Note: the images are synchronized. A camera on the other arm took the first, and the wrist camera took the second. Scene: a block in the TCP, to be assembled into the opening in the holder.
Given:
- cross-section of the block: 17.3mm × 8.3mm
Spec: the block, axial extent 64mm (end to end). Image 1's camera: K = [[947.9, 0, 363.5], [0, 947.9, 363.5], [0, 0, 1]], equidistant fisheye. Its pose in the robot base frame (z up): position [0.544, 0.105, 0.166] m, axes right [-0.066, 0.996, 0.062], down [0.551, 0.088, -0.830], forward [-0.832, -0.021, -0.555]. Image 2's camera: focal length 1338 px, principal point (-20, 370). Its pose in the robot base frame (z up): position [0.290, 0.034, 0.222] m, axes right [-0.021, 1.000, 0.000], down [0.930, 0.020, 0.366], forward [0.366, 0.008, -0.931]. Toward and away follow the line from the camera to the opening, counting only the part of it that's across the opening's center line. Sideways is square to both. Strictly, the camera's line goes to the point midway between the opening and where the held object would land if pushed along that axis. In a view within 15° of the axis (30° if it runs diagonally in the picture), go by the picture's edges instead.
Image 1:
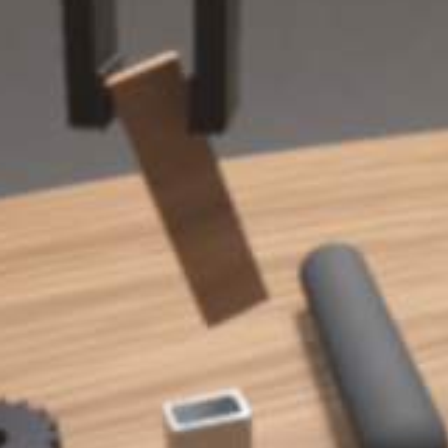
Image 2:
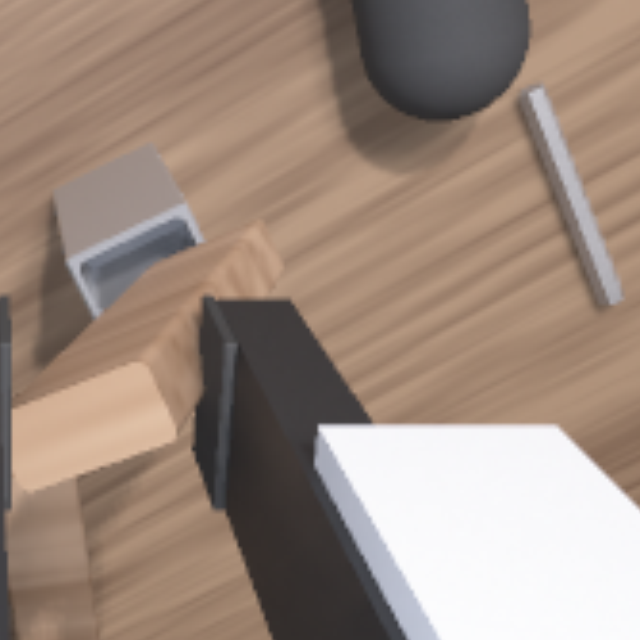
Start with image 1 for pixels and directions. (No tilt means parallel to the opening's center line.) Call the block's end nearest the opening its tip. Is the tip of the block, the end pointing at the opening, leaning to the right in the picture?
Yes

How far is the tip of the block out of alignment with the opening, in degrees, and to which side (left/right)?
20 degrees, right

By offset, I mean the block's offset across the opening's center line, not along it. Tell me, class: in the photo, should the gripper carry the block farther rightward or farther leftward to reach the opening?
It should carry it farther leftward.

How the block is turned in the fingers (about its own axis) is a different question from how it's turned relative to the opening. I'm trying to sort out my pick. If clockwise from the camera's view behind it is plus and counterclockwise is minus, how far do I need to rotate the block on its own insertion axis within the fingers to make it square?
28°

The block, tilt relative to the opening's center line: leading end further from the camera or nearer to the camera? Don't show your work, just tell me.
nearer

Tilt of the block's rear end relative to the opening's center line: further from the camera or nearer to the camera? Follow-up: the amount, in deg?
further, 7 degrees

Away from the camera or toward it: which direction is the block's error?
Away from the camera.

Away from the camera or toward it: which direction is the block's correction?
Toward the camera.

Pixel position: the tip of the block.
(236, 309)

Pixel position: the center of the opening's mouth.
(206, 409)

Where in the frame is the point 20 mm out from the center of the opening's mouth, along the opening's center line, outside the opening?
(203, 344)

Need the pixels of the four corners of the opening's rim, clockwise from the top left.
(167, 406), (234, 392), (245, 412), (176, 426)

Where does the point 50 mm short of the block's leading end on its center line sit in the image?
(162, 124)

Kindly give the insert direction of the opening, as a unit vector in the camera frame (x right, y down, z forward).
[-0.06, 0.83, 0.55]

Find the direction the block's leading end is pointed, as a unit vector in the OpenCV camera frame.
[0.29, 0.83, 0.48]

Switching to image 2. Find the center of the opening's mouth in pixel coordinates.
(141, 265)

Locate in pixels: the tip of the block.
(216, 269)

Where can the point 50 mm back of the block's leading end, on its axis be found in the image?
(121, 381)

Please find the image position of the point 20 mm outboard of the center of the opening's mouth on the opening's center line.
(156, 306)

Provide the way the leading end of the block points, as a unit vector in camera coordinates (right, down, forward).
[0.35, -0.30, 0.89]

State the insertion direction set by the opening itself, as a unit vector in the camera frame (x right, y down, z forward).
[0.00, -0.37, 0.93]

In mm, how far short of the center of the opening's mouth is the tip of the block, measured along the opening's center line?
26.3 mm

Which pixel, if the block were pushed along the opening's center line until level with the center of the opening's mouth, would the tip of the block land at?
(188, 219)

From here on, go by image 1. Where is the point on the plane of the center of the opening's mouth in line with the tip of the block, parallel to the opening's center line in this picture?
(237, 394)

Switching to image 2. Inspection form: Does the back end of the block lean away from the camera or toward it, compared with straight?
The back end leans 12° toward the camera.

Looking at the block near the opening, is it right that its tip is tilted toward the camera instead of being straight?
No

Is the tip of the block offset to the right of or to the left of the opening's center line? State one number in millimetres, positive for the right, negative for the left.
9.6

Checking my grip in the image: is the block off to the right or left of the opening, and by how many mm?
Right, 9.6 mm
